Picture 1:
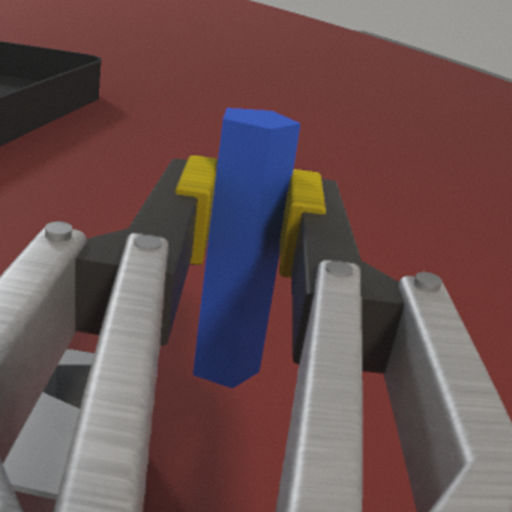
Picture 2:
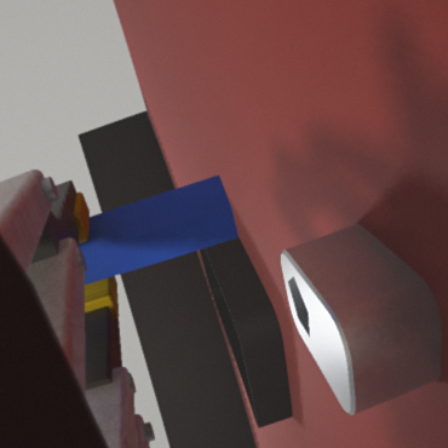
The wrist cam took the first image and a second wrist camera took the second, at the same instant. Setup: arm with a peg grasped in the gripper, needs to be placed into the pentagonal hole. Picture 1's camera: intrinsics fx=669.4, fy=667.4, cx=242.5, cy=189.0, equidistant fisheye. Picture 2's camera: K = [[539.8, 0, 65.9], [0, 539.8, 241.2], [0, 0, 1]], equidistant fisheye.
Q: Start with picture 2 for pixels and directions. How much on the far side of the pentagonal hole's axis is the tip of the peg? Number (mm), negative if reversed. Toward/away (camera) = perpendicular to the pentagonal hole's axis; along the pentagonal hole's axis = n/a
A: -18
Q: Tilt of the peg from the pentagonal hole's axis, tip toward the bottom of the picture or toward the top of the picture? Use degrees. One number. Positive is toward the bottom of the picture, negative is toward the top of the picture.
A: 1
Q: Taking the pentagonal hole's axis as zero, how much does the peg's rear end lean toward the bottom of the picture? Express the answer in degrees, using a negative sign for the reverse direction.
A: -1
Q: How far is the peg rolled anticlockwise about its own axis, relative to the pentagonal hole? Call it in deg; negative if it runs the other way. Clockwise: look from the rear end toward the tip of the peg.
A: 0
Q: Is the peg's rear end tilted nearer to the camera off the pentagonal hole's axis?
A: no
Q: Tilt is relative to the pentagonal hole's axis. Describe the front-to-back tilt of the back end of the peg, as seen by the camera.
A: Leaning away from the camera
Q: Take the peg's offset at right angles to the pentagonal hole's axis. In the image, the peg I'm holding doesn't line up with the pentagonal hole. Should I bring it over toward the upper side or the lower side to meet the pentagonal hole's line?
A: lower
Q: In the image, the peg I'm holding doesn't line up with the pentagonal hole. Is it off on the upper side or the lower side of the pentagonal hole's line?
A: upper
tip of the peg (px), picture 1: [223, 367]
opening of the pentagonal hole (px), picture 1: [79, 383]
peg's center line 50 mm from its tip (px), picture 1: [249, 185]
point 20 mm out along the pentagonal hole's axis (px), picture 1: [78, 324]
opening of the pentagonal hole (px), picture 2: [299, 305]
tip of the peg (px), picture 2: [228, 205]
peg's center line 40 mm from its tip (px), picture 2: [91, 249]
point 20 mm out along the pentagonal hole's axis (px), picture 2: [238, 326]
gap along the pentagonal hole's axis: 14 mm
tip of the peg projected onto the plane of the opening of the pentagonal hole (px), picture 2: [274, 190]
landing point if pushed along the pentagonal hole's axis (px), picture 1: [218, 406]
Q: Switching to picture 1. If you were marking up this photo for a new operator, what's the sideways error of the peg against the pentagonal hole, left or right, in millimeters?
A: Right, 38 mm
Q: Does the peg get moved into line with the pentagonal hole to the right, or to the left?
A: left
